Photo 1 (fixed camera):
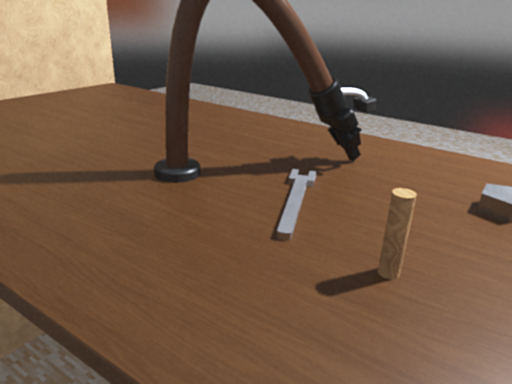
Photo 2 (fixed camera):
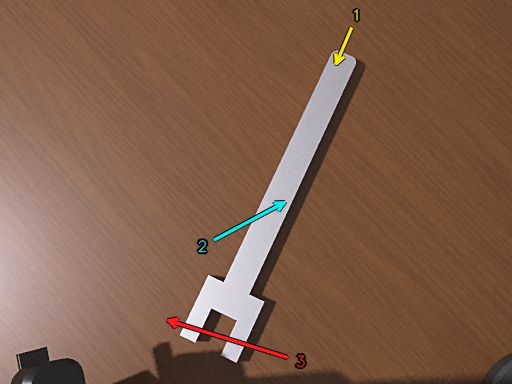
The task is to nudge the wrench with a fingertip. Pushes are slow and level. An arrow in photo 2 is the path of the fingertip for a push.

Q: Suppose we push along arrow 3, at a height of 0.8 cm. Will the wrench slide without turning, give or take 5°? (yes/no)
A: no
